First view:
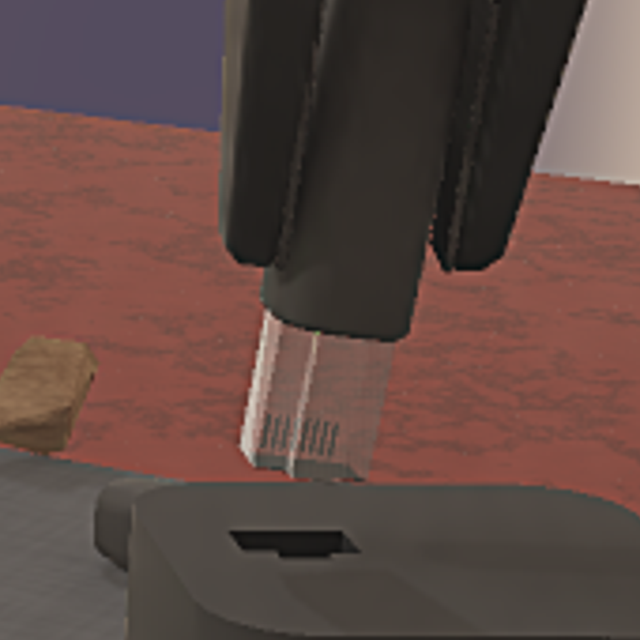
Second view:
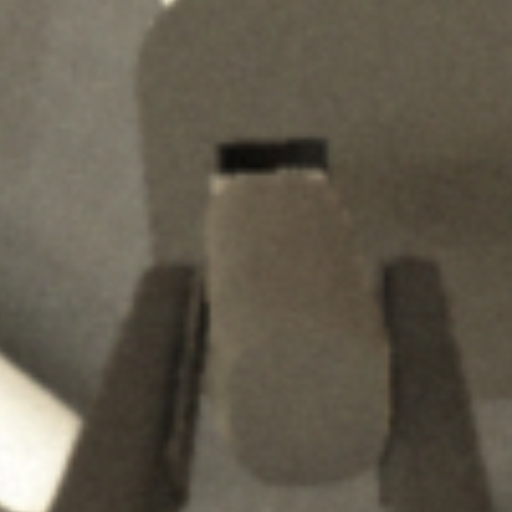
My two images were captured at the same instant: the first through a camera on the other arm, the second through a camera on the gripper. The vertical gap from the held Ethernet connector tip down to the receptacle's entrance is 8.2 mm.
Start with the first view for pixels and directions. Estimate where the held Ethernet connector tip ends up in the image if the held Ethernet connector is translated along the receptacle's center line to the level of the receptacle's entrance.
(296, 545)

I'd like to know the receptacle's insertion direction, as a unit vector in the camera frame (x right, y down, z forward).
[-0.04, 0.97, 0.24]

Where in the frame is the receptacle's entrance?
(293, 541)

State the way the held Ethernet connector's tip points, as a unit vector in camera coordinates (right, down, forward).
[-0.16, 0.96, 0.23]

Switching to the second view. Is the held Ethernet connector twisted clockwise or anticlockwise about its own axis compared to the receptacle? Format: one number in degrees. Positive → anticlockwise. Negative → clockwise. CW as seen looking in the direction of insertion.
-2

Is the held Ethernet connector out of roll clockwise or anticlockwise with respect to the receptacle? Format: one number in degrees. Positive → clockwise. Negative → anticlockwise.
2

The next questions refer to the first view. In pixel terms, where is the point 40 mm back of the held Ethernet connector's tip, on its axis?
(382, 70)

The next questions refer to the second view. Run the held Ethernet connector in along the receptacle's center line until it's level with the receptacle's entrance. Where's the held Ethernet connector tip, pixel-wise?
(274, 181)

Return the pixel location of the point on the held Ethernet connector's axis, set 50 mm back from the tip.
(302, 383)

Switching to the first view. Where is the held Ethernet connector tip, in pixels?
(302, 466)

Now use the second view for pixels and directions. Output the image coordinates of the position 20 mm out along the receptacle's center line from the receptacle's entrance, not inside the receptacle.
(260, 225)

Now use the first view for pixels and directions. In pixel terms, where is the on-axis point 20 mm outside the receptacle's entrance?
(309, 348)

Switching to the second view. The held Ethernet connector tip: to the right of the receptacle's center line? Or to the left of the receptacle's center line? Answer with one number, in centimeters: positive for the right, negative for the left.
0.03

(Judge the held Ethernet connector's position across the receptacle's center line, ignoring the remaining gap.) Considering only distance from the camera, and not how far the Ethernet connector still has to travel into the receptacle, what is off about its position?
It is too far from the camera

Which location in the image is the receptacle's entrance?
(273, 171)

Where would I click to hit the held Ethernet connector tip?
(269, 203)
